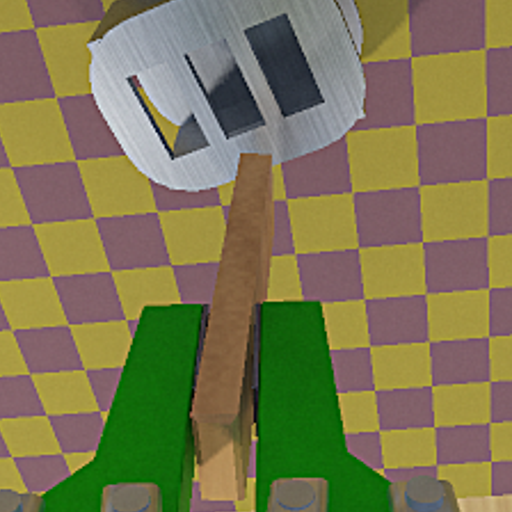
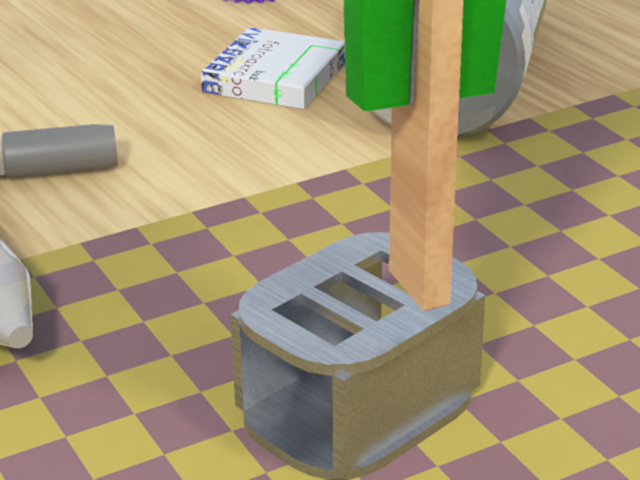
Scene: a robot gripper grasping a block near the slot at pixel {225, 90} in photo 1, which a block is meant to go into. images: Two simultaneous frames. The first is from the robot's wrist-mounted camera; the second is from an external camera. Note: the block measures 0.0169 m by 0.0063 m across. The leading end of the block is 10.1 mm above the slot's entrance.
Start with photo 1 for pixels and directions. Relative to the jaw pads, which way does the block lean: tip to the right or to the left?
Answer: right
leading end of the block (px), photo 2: (418, 290)
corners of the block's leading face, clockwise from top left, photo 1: (245, 155), (267, 155), (270, 220), (249, 220)
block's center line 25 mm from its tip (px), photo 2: (421, 188)
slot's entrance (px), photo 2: (358, 295)
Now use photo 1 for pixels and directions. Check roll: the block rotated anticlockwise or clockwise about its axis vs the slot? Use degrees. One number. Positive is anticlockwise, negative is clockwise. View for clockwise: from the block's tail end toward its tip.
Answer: -22
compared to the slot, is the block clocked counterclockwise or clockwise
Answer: clockwise
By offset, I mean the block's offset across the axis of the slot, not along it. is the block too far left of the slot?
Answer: no
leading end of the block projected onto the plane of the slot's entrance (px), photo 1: (261, 165)
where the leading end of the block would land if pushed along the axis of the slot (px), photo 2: (417, 329)
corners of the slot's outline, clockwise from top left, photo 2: (313, 286), (341, 271), (405, 305), (376, 321)
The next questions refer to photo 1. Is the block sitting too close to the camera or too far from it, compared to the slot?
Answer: Too far
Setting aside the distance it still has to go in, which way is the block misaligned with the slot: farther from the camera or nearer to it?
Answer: Farther
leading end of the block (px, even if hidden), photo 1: (258, 188)
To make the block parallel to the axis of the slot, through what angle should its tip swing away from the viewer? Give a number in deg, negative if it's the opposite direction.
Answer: 0
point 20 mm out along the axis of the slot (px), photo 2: (359, 219)
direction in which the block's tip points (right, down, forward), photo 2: [0.01, 0.85, 0.52]
